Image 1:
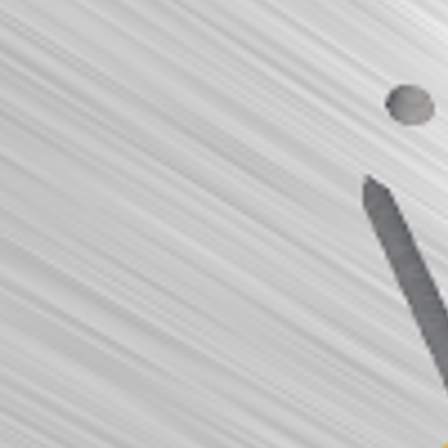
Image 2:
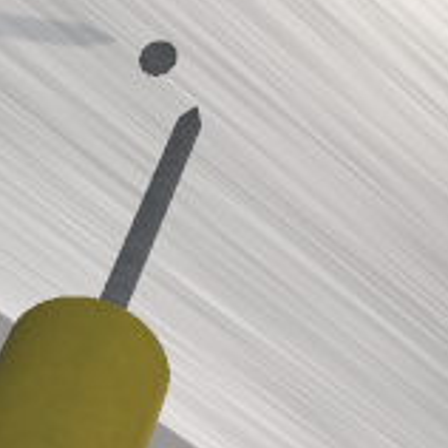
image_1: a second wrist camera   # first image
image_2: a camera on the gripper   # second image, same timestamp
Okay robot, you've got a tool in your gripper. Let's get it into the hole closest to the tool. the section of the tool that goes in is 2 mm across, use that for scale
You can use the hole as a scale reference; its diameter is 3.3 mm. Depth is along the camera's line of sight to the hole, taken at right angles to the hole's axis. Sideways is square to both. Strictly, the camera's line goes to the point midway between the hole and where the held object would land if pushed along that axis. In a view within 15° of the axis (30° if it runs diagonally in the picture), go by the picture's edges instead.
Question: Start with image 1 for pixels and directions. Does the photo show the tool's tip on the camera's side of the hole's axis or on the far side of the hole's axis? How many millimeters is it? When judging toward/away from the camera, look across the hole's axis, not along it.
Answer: far side, 0.6 mm
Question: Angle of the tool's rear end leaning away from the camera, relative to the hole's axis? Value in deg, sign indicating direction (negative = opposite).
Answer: -9
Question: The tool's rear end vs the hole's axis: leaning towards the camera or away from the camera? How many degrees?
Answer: towards, 9 degrees
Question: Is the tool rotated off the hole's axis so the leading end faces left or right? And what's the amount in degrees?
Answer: left, 20 degrees
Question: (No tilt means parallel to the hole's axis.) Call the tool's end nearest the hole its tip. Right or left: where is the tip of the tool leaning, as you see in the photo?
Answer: left
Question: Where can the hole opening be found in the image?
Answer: [410, 105]
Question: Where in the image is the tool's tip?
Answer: [367, 177]
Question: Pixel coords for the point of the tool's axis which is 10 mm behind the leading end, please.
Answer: [402, 253]
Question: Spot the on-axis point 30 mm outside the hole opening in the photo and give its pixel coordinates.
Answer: [333, 363]
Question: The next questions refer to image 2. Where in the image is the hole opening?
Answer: [158, 58]
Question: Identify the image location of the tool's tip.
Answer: [196, 107]
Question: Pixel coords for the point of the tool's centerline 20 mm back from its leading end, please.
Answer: [141, 235]
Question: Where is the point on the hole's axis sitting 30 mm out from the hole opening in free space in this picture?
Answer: [232, 246]
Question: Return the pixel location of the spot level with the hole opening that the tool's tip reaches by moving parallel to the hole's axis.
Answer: [175, 57]
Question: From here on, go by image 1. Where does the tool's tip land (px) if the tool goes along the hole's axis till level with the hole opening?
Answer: [389, 106]
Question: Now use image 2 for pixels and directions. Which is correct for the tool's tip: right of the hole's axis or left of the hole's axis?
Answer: right
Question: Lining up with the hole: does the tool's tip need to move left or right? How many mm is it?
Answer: left, 1.3 mm
